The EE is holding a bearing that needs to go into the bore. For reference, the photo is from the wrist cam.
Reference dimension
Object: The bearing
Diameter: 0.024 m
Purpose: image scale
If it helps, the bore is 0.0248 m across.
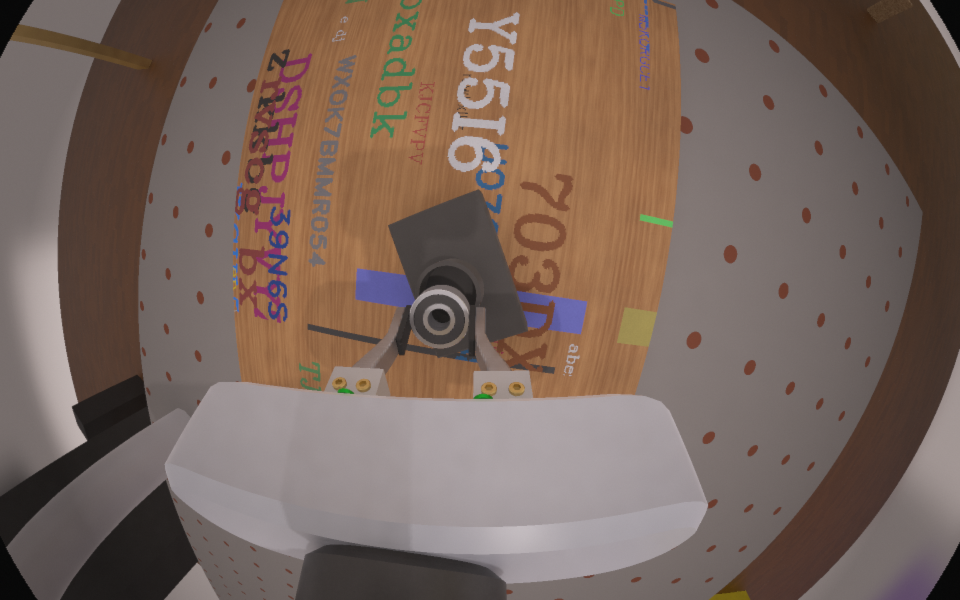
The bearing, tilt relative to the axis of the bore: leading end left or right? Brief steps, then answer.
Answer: Leading end at x=442, y=312
10 mm back along its center line: x=439, y=318
If it were straight, that would be at x=436, y=318
The difference has a component of 2.6 px right
At about 2.46 px/mm, that's 2.6 / 2.46 = 1.1 mm
Its rear end leans asin(1.1 / 10) = 6° that way, so its leading end points left
Answer: left
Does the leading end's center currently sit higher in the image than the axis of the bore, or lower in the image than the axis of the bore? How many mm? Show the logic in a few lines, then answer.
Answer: Leading end at x=442, y=312, bore at x=447, y=294
Gap along the axis ≈ 1.3 mm
Pushed straight in, it lands at x=443, y=311
Its miss has a component of 17.2 px down in the image
Scale that way ≈ 2.3 px/mm
Offset = 17.2 / 2.3 = 7.5 mm
Answer: lower, 7.5 mm
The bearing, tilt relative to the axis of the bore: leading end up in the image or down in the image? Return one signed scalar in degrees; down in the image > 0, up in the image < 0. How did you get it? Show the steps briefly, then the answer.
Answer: Leading end at x=442, y=312
10 mm back along its center line: x=439, y=318
If it were straight, that would be at x=436, y=318
The difference has a component of 0.1 px down in the image
At about 2.45 px/mm, that's 0.1 / 2.45 = 0.0 mm
Its rear end leans asin(0.0 / 10) = 0° that way
Answer: 0
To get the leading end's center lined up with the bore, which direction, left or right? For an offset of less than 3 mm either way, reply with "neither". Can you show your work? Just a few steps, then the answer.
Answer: Leading end at x=442, y=312, bore at x=447, y=294
Gap along the axis ≈ 1.3 mm
Pushed straight in, it lands at x=443, y=311
Its miss has a component of 4.6 px left
Scale that way ≈ 2.3 px/mm
Offset = 4.6 / 2.3 = 2.0 mm
Answer: neither
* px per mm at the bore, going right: 2.3
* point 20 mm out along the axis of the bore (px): x=436, y=304
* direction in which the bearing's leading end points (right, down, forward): [0.00, -0.19, 0.98]
